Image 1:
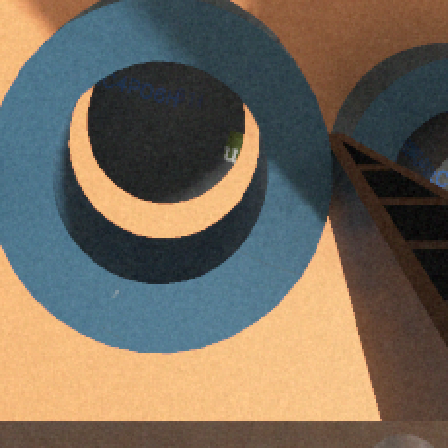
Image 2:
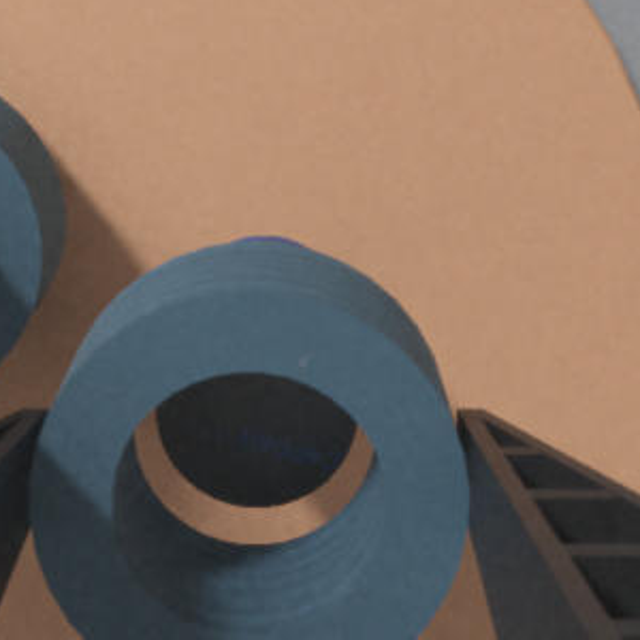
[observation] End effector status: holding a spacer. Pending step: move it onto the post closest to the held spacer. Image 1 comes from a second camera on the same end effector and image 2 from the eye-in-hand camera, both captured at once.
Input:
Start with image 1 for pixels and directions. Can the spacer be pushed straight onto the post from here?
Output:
Yes. It's lined up and straight, so guide it straight on.

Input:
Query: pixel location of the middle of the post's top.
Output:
x=166, y=121

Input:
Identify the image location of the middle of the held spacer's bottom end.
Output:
x=164, y=139

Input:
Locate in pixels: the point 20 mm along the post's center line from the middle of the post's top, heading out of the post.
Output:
x=161, y=153

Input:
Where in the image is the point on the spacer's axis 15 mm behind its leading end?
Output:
x=160, y=166

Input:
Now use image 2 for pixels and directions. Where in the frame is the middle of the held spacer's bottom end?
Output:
x=255, y=429

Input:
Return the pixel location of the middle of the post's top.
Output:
x=257, y=411

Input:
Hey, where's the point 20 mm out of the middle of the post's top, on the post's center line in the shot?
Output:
x=250, y=491

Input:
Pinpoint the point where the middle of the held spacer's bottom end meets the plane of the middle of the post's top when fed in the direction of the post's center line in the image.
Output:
x=257, y=402

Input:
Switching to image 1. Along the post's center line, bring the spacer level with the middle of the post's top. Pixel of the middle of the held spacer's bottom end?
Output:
x=166, y=128

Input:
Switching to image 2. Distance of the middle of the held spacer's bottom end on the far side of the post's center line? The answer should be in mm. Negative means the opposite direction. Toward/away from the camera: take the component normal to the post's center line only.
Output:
-1.1

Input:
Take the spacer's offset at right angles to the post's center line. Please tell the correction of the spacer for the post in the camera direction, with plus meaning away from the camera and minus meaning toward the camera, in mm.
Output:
+1.1 mm
